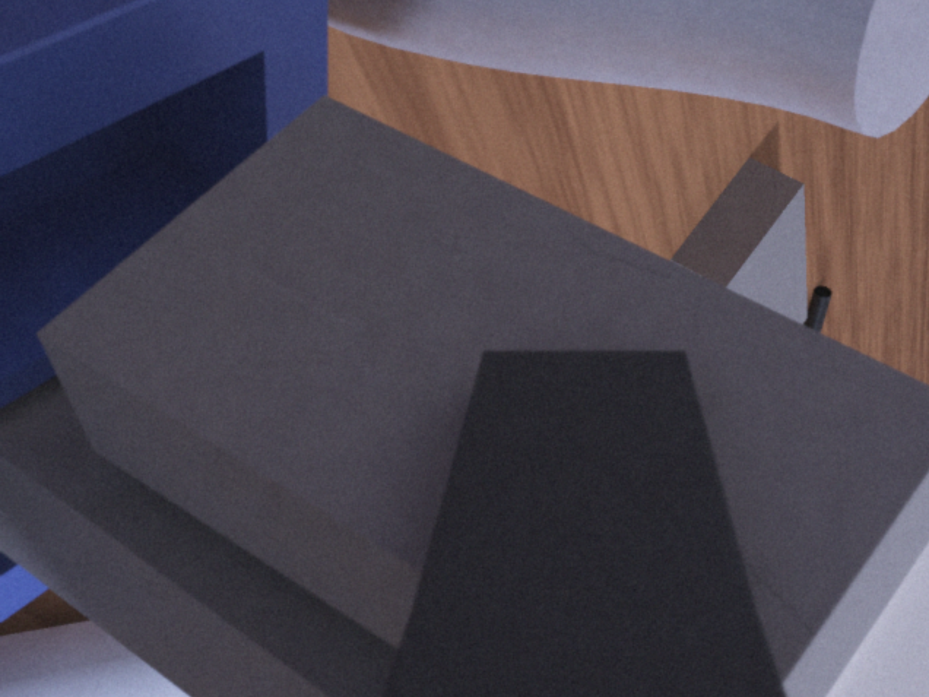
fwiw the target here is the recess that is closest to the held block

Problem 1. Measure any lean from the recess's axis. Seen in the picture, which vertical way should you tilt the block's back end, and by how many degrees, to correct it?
Down, 2°
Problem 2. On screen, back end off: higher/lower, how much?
Higher, 2°
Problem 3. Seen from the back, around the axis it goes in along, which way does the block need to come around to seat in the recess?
Clockwise
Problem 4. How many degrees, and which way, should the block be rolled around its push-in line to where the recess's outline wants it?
12° clockwise.
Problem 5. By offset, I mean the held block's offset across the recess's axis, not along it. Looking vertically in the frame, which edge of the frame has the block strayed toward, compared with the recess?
The top edge
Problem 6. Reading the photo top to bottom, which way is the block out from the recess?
Toward the top
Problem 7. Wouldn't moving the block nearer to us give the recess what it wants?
Yes
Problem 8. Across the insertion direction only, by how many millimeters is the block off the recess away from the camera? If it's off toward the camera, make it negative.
+1 mm
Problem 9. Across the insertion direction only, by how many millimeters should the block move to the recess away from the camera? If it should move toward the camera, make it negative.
-1 mm
